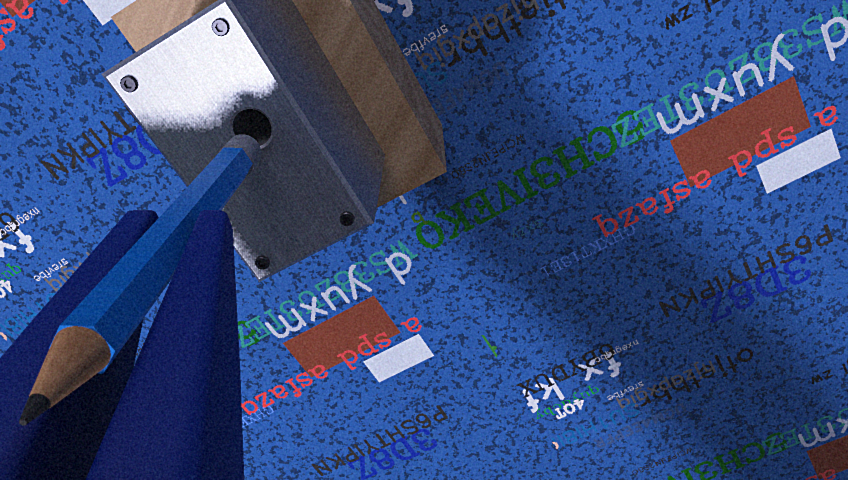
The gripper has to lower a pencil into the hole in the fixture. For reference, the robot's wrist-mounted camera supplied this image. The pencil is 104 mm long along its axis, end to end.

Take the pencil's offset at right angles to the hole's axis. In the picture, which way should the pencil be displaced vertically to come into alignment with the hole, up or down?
Up
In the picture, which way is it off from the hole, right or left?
left
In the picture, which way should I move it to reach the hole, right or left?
right
